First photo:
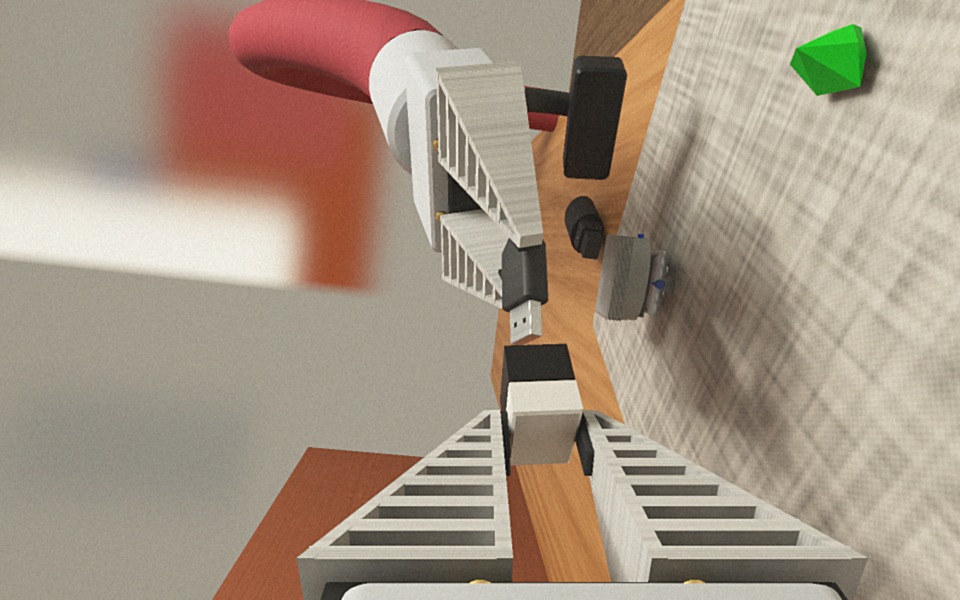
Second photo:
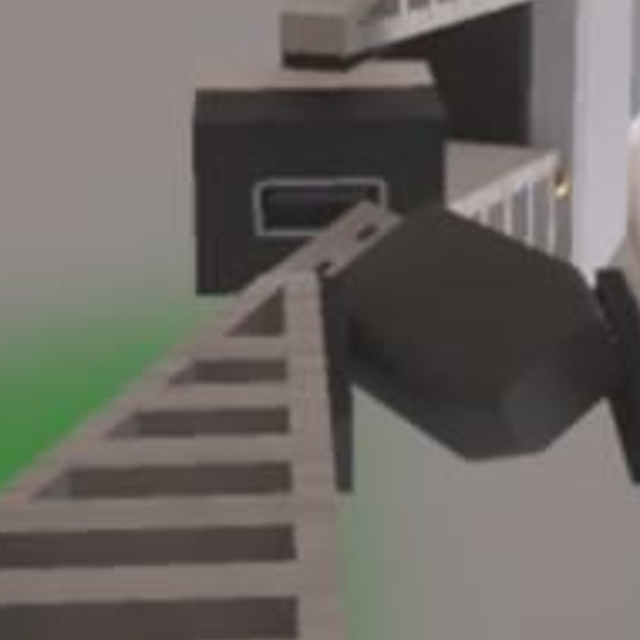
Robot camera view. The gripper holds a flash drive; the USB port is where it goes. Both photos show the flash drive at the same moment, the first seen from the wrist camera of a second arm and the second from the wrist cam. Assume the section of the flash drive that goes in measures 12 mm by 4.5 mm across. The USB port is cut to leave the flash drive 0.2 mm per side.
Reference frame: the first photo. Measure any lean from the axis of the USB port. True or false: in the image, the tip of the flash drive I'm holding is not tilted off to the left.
False

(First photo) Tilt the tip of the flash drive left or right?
Right

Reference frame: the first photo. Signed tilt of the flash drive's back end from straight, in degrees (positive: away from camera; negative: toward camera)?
-24°

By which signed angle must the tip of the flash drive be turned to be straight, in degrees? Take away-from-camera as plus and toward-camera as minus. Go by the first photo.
-24°

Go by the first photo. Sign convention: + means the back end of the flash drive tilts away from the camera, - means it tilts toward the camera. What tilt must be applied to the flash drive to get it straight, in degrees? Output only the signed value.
+24
